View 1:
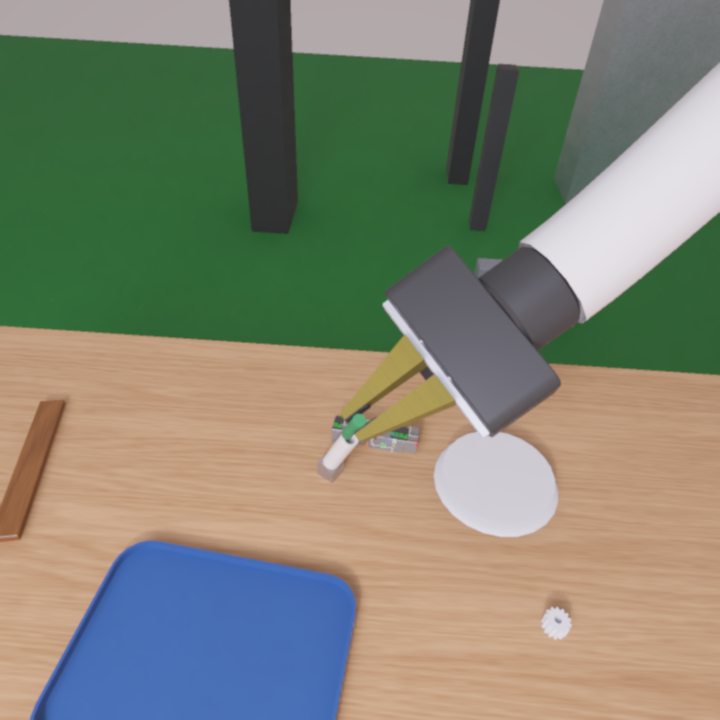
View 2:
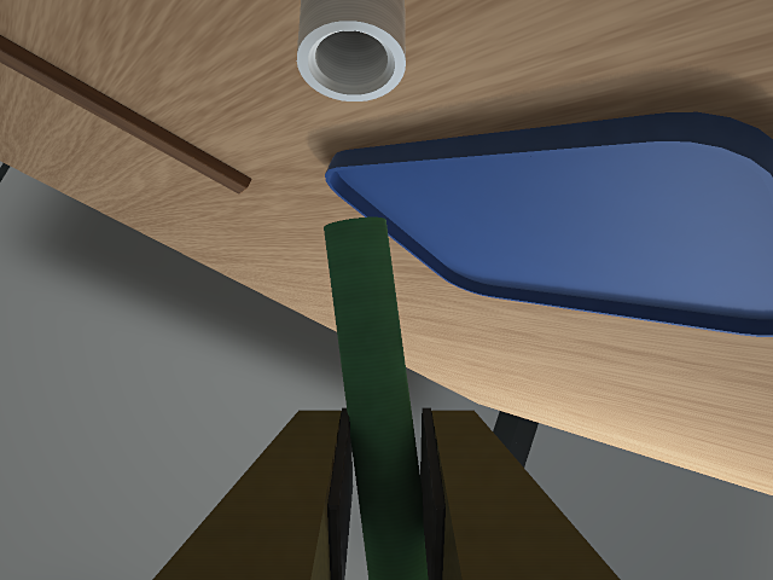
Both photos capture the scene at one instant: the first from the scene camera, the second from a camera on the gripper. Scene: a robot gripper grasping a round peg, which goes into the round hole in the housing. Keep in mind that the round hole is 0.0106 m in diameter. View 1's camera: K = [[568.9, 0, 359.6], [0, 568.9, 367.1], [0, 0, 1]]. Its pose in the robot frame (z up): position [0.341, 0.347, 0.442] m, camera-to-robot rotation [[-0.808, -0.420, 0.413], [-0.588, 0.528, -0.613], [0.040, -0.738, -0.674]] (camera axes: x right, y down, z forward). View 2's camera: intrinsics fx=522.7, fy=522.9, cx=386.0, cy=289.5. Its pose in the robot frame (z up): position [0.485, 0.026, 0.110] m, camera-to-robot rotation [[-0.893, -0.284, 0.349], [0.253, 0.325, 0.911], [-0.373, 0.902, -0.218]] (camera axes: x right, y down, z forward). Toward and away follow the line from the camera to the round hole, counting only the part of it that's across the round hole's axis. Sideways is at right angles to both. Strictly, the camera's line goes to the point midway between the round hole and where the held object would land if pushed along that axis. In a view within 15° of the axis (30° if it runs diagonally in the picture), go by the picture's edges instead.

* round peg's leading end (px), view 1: (347, 433)
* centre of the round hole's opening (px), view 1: (350, 437)
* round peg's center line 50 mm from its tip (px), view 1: (357, 421)
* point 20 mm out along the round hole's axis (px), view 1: (358, 427)
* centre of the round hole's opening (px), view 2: (351, 65)
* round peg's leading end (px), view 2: (354, 224)
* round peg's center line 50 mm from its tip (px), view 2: (397, 551)
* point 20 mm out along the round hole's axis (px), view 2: (348, 185)
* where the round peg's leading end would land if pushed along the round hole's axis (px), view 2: (357, 118)
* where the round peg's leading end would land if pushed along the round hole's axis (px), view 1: (339, 443)
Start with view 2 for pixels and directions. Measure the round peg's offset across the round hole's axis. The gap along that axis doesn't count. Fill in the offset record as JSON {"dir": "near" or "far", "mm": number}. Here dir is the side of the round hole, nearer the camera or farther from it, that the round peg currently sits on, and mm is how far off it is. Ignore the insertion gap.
{"dir": "far", "mm": 11.9}
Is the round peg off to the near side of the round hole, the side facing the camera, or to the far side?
far
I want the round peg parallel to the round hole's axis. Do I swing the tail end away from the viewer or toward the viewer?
toward
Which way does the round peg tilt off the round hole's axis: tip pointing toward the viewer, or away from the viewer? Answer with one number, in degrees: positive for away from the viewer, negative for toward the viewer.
-17
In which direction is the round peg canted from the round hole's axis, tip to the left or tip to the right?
left
